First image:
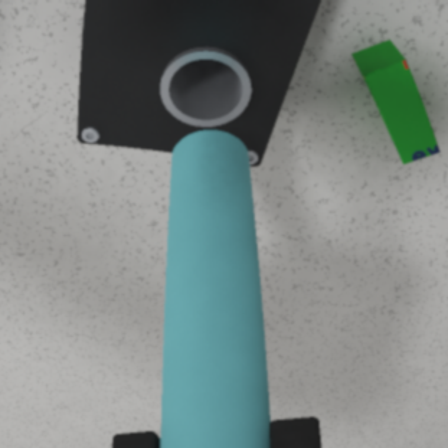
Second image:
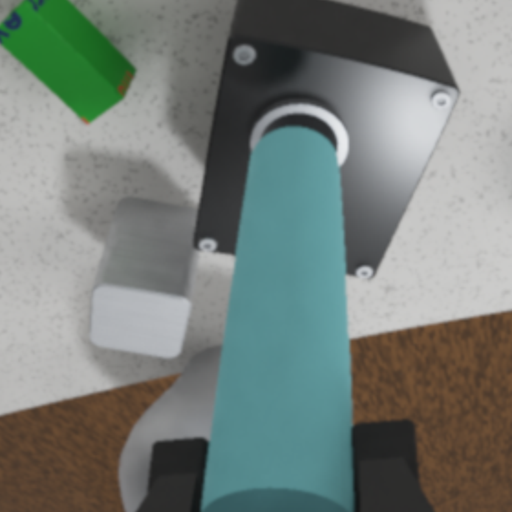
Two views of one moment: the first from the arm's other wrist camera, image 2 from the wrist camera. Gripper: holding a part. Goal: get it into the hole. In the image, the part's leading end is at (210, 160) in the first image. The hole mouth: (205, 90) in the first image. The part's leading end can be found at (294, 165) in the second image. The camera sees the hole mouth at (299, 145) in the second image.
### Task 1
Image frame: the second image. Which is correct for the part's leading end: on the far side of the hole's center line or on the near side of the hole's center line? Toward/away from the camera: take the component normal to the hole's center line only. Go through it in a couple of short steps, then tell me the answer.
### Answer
The second image: tip at (294, 165), hole at (299, 145)
The first image: tip at (210, 160), hole at (205, 90)
Let g be the gap along the axis, d the offset away from the second image's camera, and s the offset to the right in the second image
s ≈ -1.4 mm
In the second image it looks 5.5 mm out along the axis: 0.54 g + 0.84 d + 0.01 s = 5.5
In the first image it looks 22.1 mm out along the axis: 0.44 g - 0.9 d + 0.04 s = 22.1
Solving: g = 27.6 mm, d = -11.1 mm
Answer: Near side

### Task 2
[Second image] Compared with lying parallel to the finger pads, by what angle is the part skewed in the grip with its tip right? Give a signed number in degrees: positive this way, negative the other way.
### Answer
0

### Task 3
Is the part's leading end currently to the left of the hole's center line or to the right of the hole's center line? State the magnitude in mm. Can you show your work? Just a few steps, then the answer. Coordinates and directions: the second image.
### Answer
Tip at (294, 165), hole at (299, 145)
Gap along the axis ≈ 27.5 mm
Pushed straight in, it lands at (294, 114)
Its miss has a component of 4.5 px left
Scale that way ≈ 3.32 px/mm
Offset = 4.5 / 3.32 = 1.4 mm
Answer: Left, 1.4 mm

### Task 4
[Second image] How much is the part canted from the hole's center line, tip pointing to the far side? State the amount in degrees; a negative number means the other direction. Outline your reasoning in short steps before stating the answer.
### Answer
Tip at (294, 165)
50 mm back along its center line: (288, 286)
If it were straight, that would be at (292, 301)
The difference has a component of 14.3 px to the near side
At about 3.29 px/mm, that's 14.3 / 3.29 = 4.3 mm
Its back end leans asin(4.3 / 50) = 5° that way, so its tip points to the far side
Answer: 5

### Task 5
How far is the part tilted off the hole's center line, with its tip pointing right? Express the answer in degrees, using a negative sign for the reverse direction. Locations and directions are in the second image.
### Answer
1

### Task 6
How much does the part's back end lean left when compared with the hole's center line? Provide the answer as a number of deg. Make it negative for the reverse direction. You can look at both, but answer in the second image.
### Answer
1
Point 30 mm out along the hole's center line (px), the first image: (204, 133)
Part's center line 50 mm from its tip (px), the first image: (213, 287)
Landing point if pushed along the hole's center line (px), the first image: (210, 118)
